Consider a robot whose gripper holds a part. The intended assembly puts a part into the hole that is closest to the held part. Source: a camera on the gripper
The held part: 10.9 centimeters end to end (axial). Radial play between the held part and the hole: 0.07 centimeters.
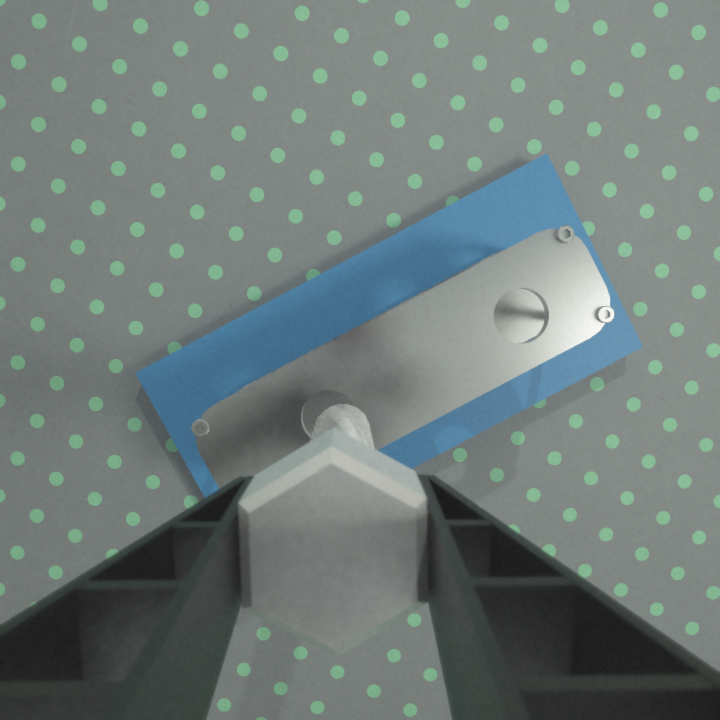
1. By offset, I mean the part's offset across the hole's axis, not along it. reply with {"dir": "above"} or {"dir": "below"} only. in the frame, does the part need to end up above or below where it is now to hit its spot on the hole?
{"dir": "above"}

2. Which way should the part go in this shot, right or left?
It should go left.

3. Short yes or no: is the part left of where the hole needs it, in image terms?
No
